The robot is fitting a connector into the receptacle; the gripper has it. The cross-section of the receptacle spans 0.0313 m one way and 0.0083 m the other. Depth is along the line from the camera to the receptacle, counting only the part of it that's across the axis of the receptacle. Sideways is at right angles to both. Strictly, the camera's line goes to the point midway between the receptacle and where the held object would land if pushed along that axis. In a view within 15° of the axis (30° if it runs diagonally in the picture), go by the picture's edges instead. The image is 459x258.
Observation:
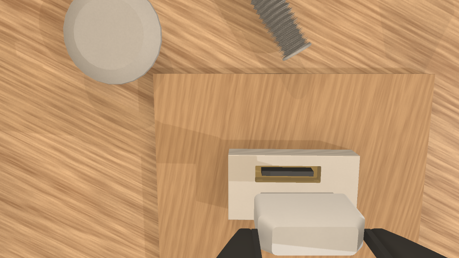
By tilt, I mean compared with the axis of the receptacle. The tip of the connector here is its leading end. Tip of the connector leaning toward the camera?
Yes
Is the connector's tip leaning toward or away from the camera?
It's leaning toward the camera.
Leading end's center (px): (296,200)
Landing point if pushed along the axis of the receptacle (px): (290,185)
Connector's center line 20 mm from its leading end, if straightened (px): (304,220)
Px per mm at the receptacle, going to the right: 2.1
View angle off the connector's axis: 26°
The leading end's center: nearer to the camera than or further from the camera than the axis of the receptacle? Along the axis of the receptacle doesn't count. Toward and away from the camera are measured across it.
Further
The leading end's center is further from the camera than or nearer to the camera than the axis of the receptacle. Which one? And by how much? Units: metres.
0.0059 m further
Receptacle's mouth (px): (287,174)
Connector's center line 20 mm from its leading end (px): (306,222)
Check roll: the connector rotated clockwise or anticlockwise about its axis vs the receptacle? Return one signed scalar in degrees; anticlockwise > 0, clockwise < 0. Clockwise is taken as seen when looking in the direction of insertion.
0
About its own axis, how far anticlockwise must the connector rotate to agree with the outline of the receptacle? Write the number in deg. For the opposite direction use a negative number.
0
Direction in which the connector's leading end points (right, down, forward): [0.00, -0.21, 0.98]
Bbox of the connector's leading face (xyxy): [260, 192, 333, 209]
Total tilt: 3°
